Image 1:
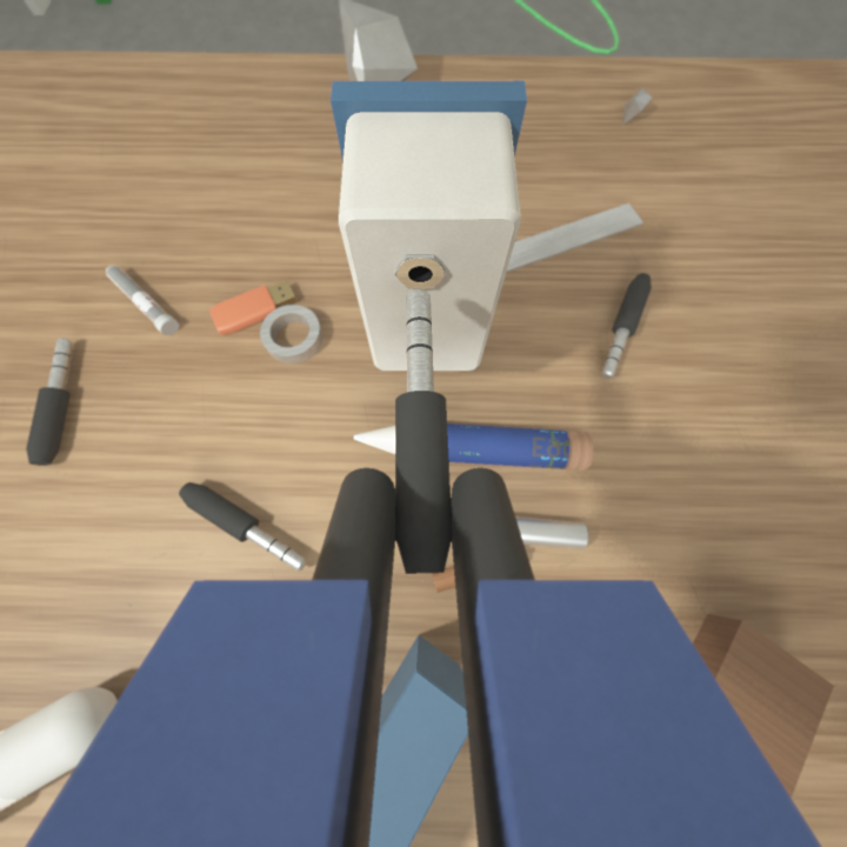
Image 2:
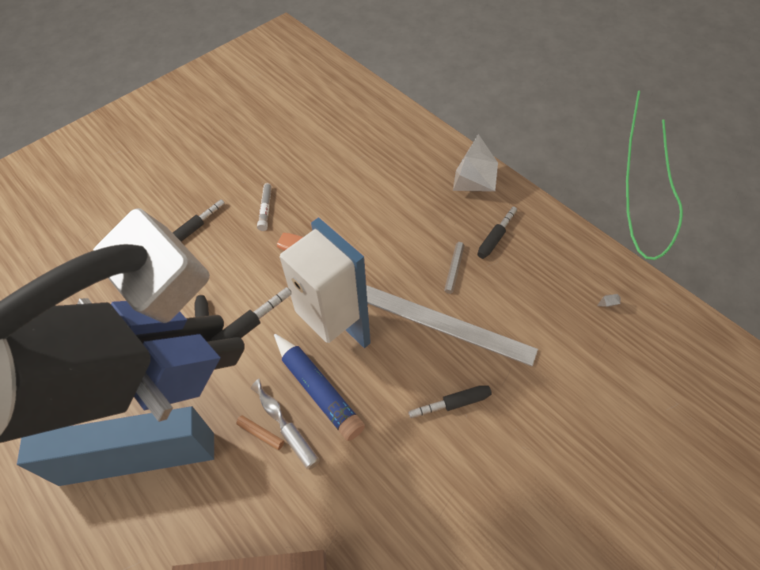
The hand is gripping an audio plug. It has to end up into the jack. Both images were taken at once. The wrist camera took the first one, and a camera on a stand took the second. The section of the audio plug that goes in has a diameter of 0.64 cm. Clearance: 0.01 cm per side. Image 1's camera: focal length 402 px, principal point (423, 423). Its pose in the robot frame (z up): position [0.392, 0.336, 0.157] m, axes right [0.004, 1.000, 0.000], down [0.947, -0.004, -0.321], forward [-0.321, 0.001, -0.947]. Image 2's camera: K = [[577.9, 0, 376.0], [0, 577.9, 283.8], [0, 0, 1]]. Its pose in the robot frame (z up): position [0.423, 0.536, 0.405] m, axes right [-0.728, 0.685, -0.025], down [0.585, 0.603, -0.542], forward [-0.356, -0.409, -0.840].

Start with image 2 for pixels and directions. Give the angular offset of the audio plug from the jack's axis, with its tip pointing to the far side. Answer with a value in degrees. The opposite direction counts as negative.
+2
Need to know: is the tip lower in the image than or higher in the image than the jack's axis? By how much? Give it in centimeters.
0.05 cm higher
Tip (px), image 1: (418, 294)
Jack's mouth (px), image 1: (420, 274)
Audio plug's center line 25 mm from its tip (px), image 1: (420, 381)
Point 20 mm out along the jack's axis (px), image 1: (420, 341)
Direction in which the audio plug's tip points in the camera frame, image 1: [-0.02, -0.94, 0.35]
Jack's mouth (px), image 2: (297, 285)
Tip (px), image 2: (289, 290)
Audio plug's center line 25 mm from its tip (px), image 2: (260, 312)
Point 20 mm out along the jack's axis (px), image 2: (274, 302)
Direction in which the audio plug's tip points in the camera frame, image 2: [0.72, -0.58, 0.39]
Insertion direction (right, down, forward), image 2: [0.73, -0.59, 0.36]
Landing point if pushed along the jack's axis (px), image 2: (296, 284)
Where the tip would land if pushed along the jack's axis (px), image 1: (418, 274)
